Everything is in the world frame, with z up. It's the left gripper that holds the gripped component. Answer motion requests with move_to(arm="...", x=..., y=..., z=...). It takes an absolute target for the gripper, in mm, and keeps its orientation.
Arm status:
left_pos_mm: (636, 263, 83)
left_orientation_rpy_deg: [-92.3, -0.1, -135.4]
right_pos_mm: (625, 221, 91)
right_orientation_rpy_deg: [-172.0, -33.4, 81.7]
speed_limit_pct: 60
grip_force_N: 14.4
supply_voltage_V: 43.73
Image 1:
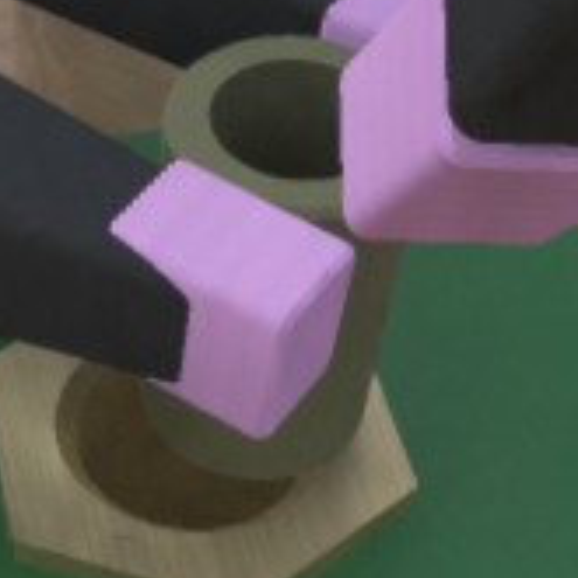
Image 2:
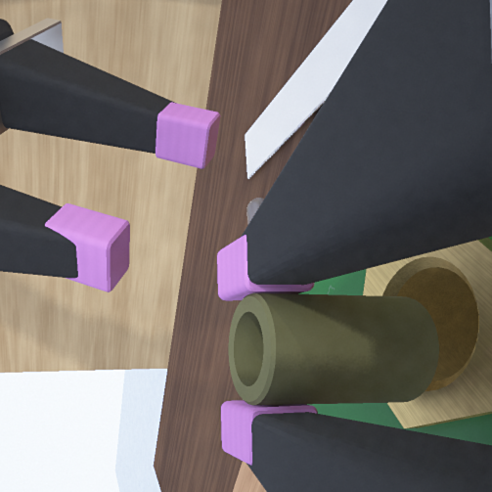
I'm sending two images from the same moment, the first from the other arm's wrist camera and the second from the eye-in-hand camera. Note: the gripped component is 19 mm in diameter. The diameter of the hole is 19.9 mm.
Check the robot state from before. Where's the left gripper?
(636, 263, 83)

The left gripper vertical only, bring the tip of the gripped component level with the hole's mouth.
move_to(arm="left", x=636, y=263, z=81)
